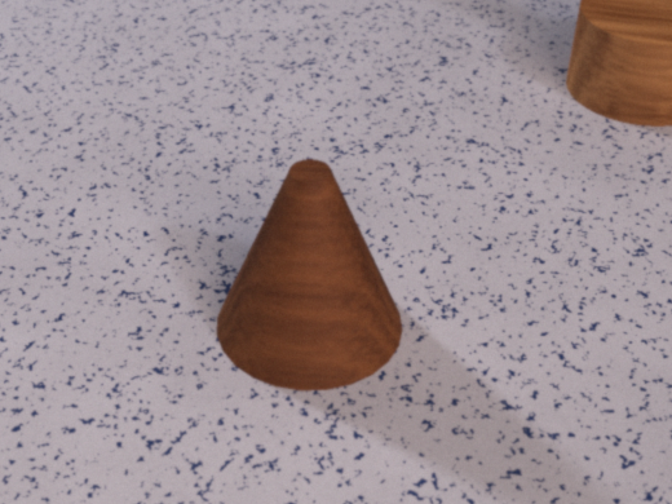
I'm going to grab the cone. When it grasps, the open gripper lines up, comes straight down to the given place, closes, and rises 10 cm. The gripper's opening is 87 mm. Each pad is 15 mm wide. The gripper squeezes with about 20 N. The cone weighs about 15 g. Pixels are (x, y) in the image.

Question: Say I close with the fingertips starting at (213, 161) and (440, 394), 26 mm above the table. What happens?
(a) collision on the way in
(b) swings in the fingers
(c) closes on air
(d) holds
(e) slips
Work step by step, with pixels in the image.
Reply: Way in: clear.
The fingers overlap it by 16 mm from their tips.
Width at the pads: 20 mm
Once gripped, the pads press on it about 20° from head-on.
Weight: about 15 g
Center of mass: (309, 280), 3 mm horizontally from the middle of where it's gripped
The pads can hold that.
Answer: d
